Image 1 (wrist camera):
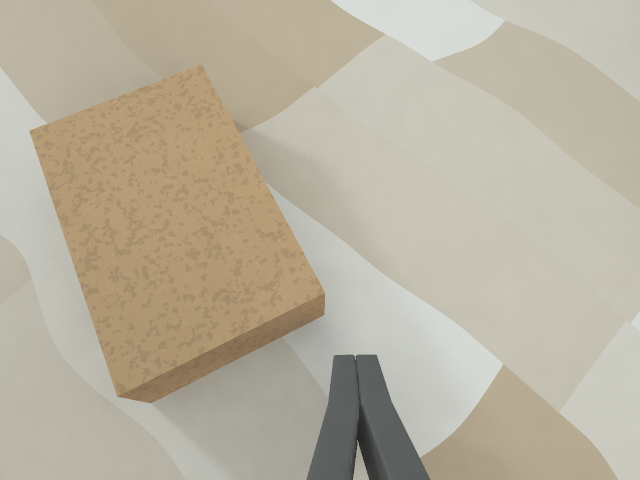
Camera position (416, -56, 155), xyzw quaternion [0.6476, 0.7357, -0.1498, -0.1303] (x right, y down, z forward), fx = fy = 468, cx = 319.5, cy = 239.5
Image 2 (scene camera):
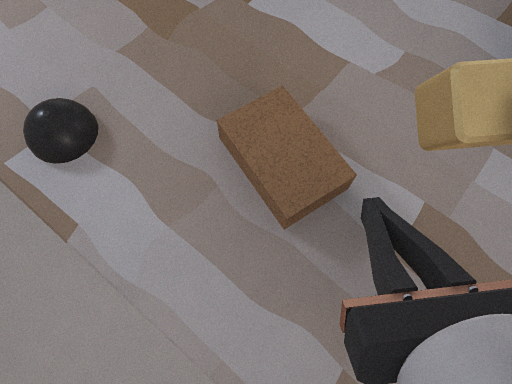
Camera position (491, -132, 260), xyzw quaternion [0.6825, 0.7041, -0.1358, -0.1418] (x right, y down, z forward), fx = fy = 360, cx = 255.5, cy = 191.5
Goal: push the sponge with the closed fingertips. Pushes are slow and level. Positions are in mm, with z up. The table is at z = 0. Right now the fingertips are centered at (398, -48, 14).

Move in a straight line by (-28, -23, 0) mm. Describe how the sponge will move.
It slides, and turns counterclockwise by about 10° (seen from above).
